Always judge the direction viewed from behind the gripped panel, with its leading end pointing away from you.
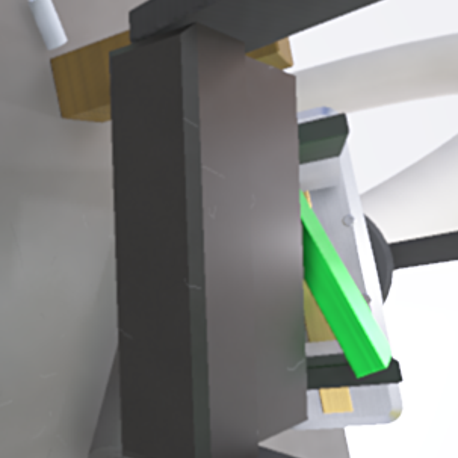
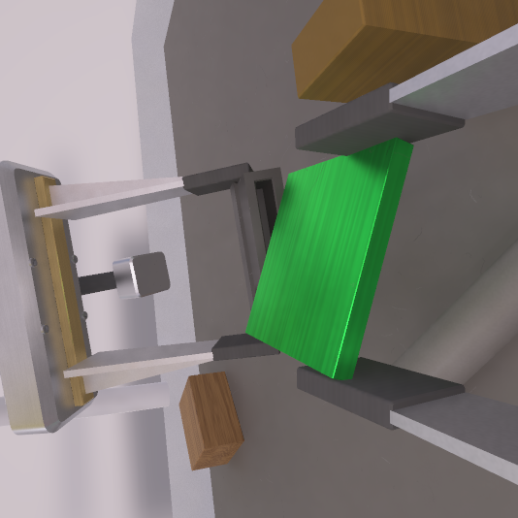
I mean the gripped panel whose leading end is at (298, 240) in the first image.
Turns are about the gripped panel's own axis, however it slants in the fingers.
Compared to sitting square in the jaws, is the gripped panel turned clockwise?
yes
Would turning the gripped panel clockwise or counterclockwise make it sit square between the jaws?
counterclockwise
